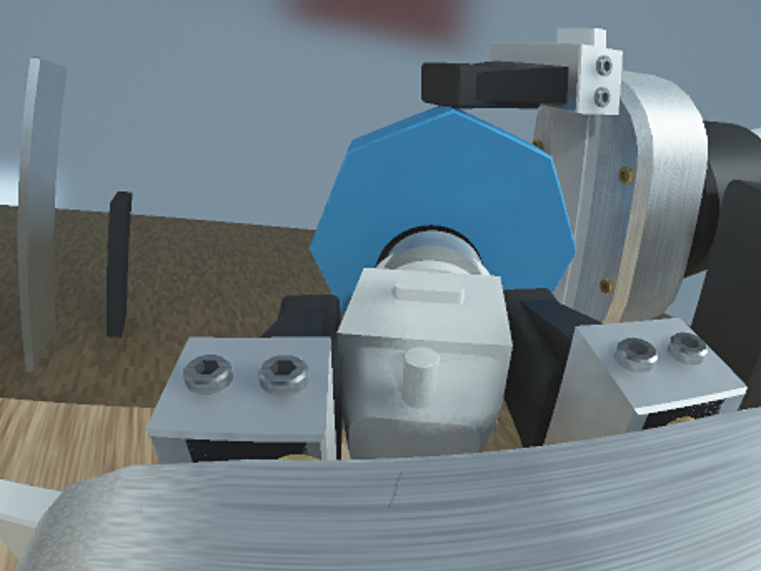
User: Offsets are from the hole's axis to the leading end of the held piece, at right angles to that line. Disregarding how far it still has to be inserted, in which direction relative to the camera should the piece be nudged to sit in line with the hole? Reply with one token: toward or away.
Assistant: away
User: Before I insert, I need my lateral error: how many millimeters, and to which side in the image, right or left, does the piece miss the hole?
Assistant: 1 mm, right
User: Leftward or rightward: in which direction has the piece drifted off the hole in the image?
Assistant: Rightward
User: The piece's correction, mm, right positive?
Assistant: -1 mm
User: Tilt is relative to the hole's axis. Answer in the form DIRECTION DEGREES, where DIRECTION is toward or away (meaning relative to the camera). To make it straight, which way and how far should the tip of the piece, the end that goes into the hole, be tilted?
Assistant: toward 2
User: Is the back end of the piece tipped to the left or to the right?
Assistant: left
